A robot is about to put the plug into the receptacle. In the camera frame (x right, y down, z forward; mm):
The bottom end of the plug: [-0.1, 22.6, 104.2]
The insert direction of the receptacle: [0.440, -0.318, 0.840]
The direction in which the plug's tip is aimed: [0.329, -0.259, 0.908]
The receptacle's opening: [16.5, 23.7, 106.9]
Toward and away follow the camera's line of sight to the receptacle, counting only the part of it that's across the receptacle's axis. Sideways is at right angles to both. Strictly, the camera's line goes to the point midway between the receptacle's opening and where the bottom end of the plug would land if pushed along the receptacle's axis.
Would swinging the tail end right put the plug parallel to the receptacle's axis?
No

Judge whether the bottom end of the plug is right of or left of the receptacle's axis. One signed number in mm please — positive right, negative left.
-13.1

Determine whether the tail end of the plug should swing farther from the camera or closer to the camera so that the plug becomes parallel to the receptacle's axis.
Farther
